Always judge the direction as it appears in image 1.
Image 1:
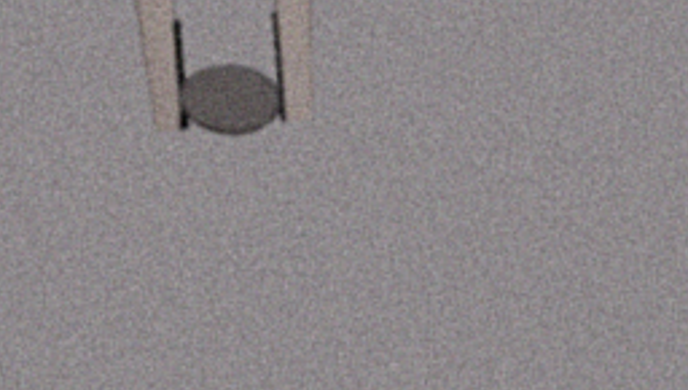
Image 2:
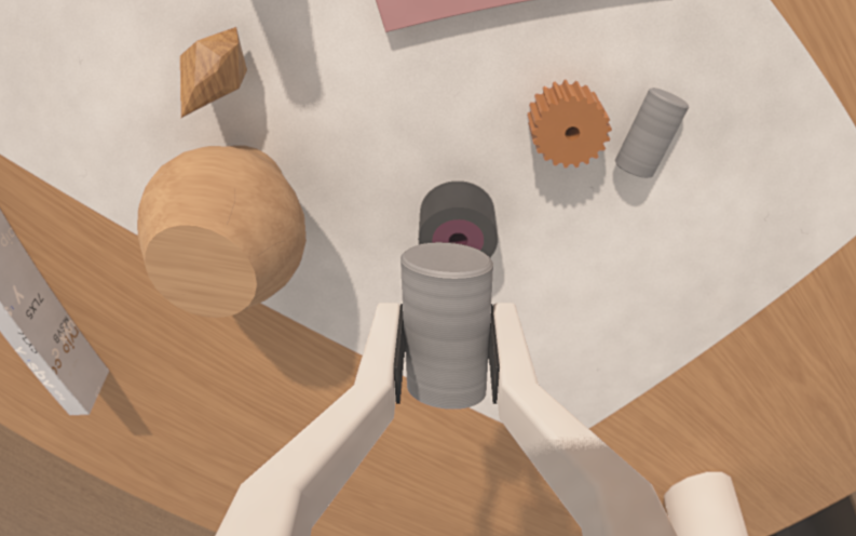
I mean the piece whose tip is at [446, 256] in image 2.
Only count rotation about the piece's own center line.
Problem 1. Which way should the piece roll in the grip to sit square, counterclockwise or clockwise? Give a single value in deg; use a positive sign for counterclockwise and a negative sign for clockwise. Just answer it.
+14
